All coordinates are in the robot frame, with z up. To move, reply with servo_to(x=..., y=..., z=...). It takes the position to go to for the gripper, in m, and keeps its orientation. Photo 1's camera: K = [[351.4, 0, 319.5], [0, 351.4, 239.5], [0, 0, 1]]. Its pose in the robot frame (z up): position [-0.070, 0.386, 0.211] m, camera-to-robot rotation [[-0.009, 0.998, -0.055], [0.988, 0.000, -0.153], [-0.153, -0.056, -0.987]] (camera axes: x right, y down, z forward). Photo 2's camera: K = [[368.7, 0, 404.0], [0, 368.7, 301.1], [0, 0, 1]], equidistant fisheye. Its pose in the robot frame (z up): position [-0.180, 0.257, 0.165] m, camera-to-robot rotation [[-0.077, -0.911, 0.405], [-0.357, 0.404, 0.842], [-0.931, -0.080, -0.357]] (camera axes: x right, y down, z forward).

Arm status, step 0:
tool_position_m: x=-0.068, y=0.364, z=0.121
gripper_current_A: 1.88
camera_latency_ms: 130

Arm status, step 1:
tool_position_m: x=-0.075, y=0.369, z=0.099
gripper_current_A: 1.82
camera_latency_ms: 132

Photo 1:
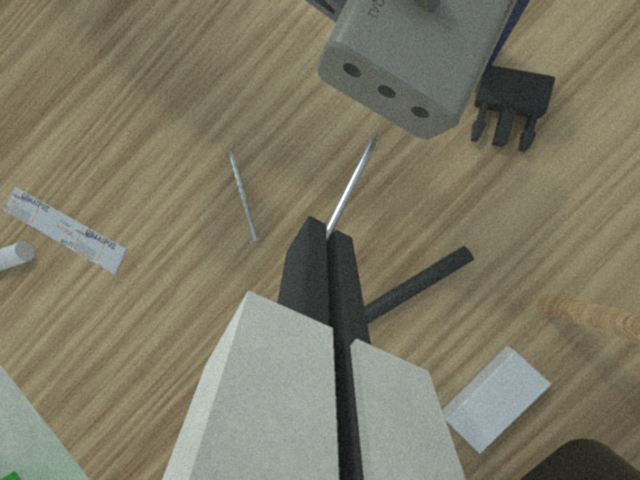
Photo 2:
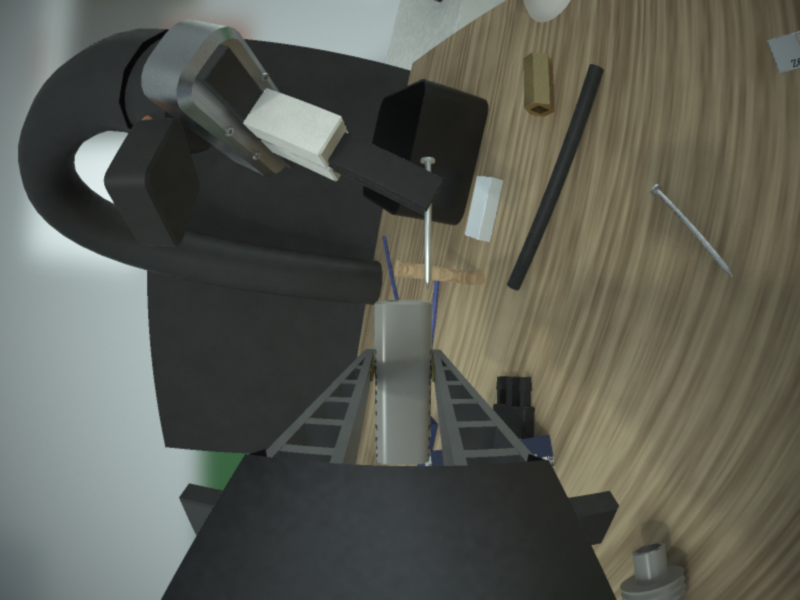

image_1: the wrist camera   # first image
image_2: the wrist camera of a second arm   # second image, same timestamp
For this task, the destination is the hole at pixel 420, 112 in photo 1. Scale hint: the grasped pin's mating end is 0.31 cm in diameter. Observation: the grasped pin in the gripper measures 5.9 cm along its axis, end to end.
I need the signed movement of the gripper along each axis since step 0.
x=-0.007, y=0.005, z=-0.022
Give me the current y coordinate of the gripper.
0.369 m
